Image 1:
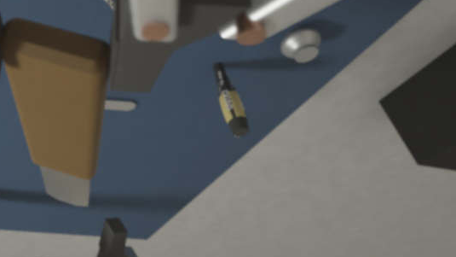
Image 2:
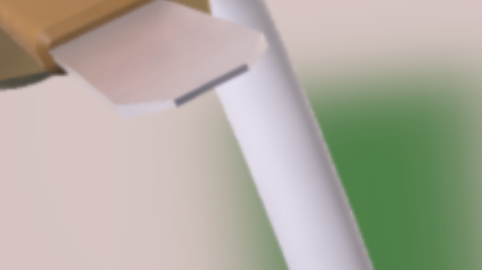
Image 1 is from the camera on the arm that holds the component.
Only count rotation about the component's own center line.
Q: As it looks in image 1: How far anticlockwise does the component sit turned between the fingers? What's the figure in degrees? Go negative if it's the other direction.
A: -14.6
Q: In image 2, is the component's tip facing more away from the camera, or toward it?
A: toward
